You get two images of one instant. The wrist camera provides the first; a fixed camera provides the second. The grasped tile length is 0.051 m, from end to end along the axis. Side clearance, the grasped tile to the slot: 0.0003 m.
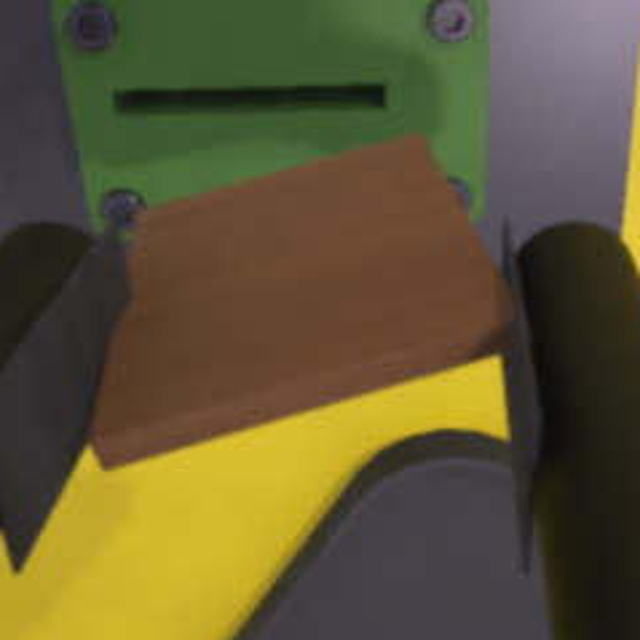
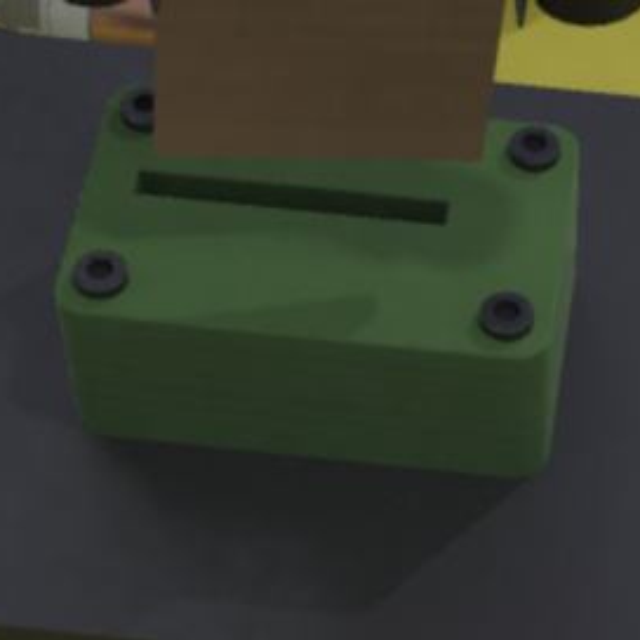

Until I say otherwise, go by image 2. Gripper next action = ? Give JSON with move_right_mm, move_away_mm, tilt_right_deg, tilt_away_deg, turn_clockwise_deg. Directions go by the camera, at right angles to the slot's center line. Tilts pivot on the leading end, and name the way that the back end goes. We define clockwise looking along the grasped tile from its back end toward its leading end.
{"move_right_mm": -3.9, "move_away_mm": 7.3, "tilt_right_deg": -6, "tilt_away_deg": 1, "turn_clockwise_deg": 12}
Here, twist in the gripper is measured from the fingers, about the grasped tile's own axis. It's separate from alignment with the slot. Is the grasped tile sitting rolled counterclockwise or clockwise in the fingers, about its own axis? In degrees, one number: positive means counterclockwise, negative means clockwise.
+12
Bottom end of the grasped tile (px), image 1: (285, 180)
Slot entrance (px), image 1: (250, 100)
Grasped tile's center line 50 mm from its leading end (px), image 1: (314, 388)
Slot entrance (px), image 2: (290, 197)
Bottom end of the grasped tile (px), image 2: (318, 149)
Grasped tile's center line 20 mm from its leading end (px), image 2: (328, 28)
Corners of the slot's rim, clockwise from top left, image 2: (138, 169), (449, 201), (444, 224), (131, 192)
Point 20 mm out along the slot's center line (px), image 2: (279, 82)
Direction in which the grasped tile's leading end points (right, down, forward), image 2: [-0.16, 0.56, 0.81]
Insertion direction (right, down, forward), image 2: [-0.05, 0.57, 0.82]
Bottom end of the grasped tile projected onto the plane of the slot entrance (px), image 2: (326, 238)
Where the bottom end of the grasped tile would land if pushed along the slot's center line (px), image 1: (291, 140)
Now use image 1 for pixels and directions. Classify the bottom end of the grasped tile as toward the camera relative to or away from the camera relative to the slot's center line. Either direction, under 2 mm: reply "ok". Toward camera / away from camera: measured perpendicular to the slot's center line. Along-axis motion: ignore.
Away
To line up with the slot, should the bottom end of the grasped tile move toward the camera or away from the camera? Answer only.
Toward
